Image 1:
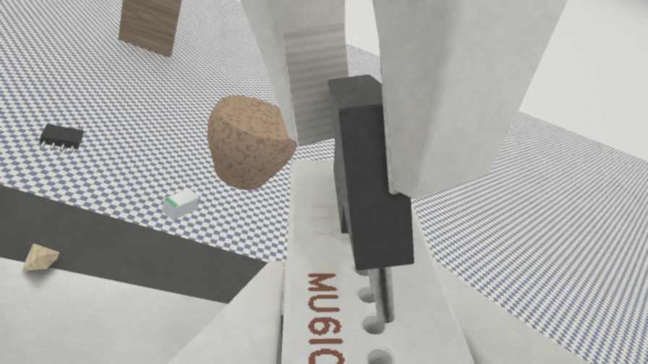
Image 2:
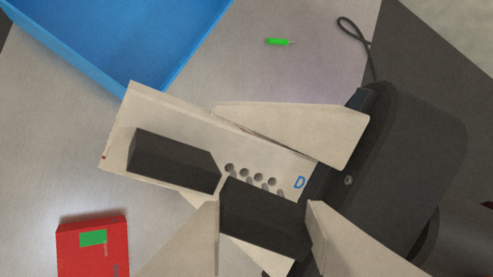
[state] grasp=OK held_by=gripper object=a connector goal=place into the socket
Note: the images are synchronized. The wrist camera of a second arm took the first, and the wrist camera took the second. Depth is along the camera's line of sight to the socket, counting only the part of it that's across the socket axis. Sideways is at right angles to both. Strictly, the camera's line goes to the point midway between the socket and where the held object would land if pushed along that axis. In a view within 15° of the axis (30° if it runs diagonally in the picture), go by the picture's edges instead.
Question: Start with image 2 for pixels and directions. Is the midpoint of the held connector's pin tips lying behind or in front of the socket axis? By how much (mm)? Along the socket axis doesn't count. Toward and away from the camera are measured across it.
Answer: in front, 0.3 mm
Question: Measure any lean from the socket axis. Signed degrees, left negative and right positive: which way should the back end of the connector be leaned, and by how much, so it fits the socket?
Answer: +13.0°
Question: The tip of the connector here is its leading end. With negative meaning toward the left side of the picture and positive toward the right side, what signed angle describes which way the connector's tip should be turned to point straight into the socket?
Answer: -13.0°
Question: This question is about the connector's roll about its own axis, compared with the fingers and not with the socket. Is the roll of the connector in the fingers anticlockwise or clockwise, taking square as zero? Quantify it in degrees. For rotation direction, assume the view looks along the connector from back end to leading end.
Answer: clockwise, 24.3°
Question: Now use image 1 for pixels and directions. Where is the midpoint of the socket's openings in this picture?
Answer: (371, 307)
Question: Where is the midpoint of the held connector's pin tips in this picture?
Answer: (375, 277)
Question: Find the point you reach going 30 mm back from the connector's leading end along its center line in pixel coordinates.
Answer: (362, 133)
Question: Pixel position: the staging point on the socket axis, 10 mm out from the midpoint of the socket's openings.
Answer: (375, 272)
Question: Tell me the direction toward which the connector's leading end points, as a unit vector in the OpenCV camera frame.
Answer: [0.13, 0.93, 0.34]
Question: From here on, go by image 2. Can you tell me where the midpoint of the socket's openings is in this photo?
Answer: (251, 175)
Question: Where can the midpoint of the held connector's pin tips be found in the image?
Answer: (256, 182)
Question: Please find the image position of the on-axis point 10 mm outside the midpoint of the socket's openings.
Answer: (258, 184)
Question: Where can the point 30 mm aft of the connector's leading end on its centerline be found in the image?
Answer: (264, 223)
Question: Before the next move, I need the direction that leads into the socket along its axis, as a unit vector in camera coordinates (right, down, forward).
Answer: [-0.28, -0.30, 0.91]
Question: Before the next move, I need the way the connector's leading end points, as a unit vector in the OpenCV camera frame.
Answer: [-0.05, -0.36, 0.93]
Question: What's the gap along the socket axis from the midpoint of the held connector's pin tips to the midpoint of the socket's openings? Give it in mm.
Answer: 8.4 mm
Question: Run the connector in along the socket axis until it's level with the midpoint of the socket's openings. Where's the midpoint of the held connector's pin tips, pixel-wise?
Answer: (251, 174)
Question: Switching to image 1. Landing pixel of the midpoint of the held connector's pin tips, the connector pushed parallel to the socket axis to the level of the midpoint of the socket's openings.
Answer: (371, 306)
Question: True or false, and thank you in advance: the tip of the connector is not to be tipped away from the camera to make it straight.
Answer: False
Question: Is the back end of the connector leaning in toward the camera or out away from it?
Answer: away
